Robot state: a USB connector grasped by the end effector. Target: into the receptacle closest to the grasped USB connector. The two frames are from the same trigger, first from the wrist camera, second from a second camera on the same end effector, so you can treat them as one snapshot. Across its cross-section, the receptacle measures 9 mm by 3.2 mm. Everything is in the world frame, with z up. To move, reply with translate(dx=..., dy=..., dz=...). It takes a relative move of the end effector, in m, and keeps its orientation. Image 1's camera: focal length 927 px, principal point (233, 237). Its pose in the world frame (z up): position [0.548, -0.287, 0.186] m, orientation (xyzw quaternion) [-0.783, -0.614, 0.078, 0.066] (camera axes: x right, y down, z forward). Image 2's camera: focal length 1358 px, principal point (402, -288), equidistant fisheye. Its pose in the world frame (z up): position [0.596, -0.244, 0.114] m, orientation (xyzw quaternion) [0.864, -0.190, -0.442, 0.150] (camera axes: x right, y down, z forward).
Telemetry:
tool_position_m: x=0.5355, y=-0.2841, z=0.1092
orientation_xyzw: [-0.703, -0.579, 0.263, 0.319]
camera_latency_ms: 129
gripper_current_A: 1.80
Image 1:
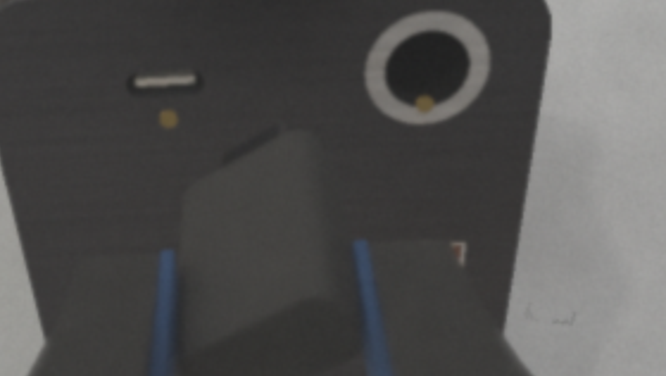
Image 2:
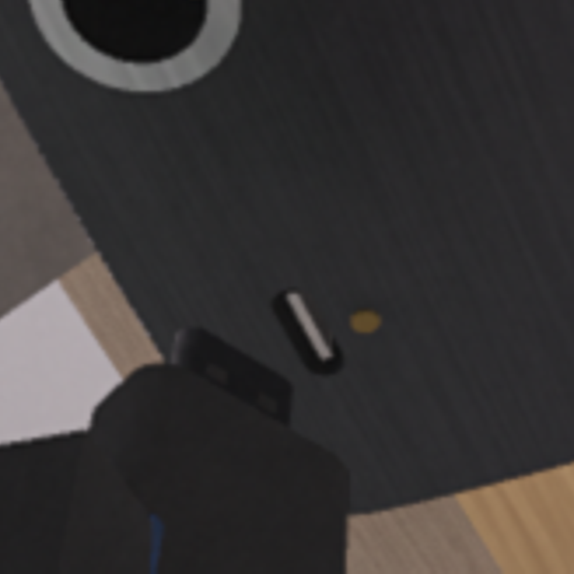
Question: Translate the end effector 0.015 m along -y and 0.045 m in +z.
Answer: translate(dx=0.0000, dy=-0.0150, dz=0.0450)
